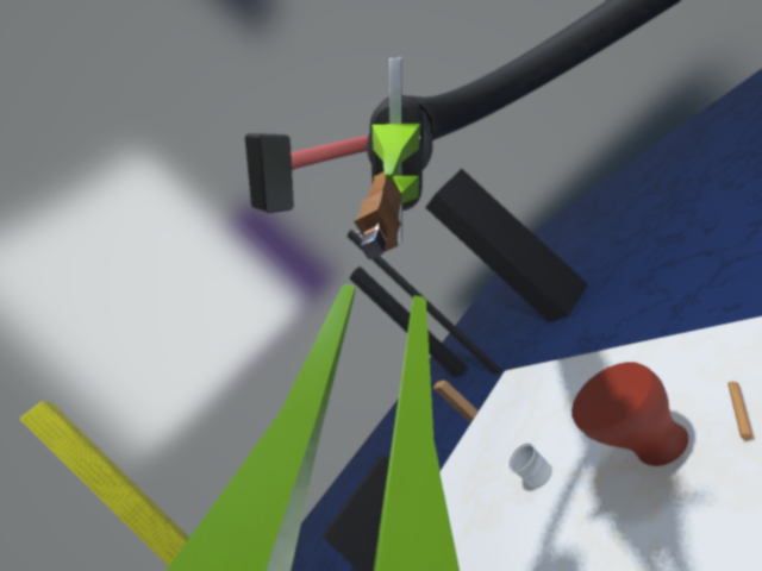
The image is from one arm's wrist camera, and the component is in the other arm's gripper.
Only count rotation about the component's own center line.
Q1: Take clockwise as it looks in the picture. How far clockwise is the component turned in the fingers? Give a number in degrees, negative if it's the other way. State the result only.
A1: -27
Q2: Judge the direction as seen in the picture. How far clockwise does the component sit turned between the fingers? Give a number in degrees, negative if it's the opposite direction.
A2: -27
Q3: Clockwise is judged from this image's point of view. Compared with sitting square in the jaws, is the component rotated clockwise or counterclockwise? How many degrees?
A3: Counterclockwise, 27°
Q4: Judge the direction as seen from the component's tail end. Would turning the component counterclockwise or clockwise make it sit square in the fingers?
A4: Counterclockwise
